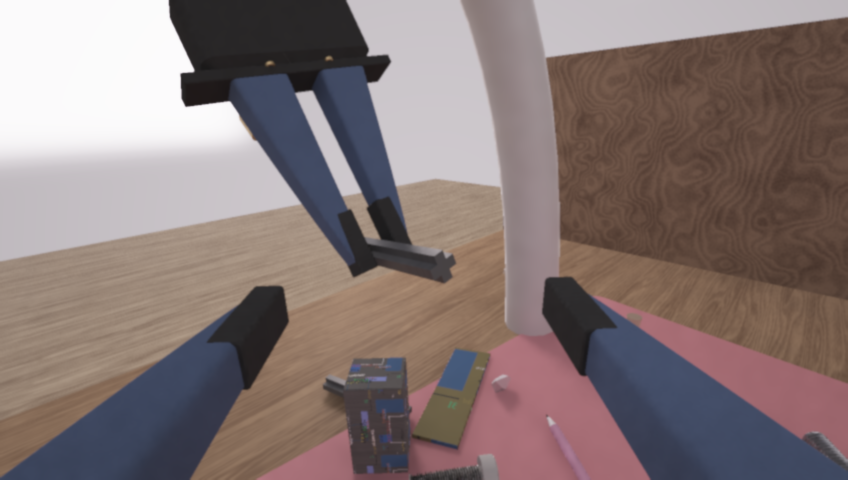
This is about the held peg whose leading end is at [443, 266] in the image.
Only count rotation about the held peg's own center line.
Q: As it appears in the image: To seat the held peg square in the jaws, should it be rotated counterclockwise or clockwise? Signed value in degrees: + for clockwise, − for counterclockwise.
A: 9

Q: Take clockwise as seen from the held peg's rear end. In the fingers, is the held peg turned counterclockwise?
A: No

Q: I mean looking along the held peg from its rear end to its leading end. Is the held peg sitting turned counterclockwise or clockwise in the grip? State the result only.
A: Clockwise

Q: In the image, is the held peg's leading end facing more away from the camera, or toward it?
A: Toward
